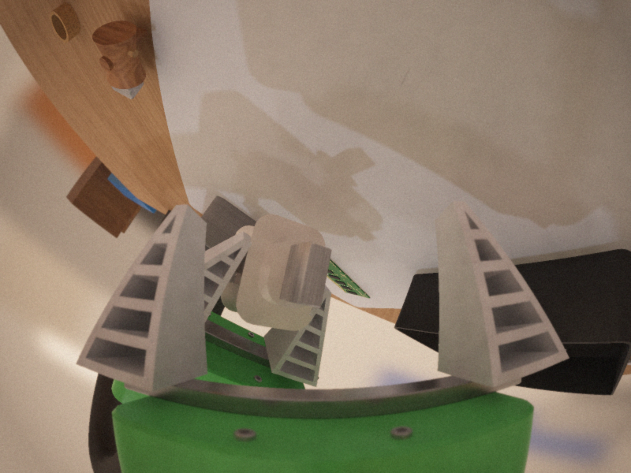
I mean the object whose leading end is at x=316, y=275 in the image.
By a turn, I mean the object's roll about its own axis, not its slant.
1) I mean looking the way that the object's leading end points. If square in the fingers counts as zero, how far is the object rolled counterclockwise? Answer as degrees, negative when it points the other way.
-15
